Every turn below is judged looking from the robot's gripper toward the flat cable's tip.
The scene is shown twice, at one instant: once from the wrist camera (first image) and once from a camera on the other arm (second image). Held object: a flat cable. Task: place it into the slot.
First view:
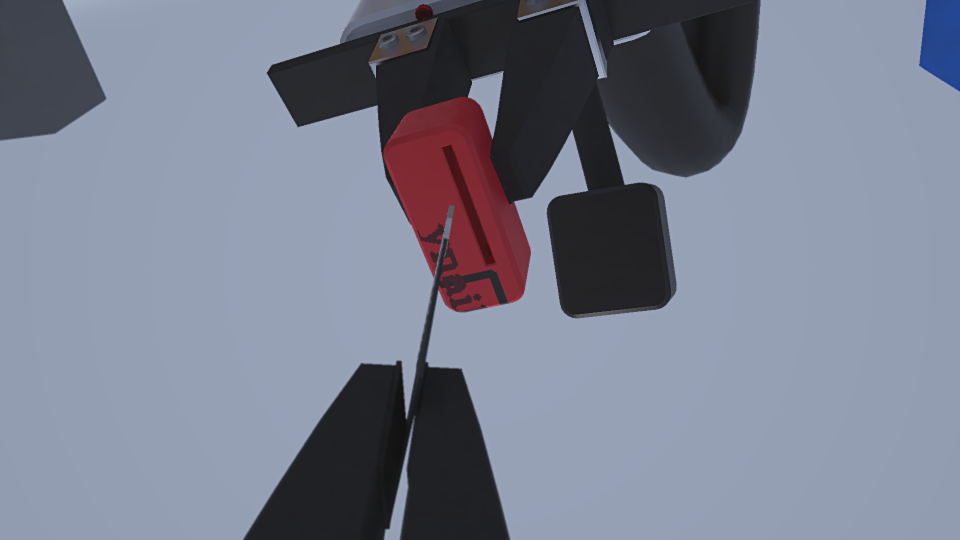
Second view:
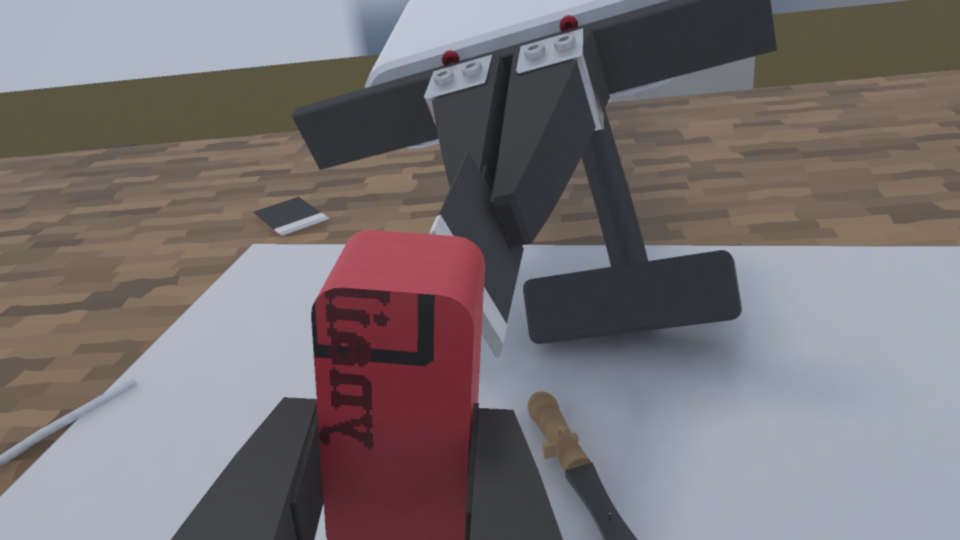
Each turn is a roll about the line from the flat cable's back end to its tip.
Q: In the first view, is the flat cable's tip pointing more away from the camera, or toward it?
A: Away
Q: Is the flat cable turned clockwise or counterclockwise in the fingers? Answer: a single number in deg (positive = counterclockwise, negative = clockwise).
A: -11
